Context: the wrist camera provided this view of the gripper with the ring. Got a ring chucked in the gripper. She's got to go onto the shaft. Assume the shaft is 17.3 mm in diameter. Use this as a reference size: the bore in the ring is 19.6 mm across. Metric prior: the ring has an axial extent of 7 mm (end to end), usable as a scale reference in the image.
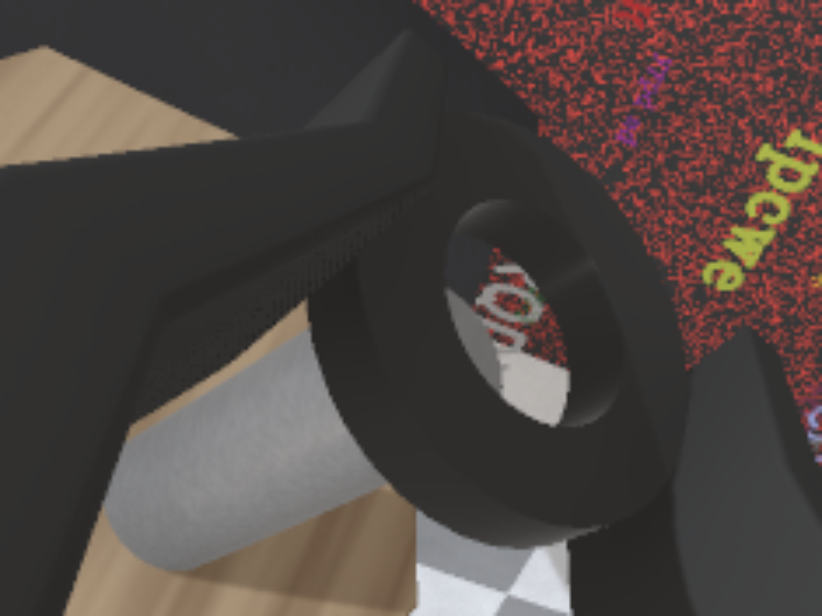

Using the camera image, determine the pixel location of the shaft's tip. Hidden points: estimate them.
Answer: (441,353)
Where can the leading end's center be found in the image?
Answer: (483,340)
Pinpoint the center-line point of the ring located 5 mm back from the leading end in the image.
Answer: (525,318)
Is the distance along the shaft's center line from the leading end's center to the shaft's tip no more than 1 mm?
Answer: No
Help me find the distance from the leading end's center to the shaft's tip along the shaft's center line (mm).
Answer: 9.5 mm
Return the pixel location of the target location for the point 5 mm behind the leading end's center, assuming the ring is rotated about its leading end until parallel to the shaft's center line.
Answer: (525,316)
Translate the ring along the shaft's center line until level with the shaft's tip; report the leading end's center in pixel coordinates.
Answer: (411,381)
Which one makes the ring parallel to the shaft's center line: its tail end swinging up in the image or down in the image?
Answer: Up
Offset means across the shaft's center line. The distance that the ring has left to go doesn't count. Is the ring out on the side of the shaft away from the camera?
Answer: No
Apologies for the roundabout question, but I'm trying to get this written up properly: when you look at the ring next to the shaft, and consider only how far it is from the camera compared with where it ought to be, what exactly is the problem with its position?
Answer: It's too close to the camera
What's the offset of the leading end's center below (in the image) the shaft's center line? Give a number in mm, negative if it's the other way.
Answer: 0.8
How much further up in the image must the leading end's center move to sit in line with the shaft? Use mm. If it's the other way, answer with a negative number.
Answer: 0.8
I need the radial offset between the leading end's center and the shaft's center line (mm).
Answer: 5.2 mm
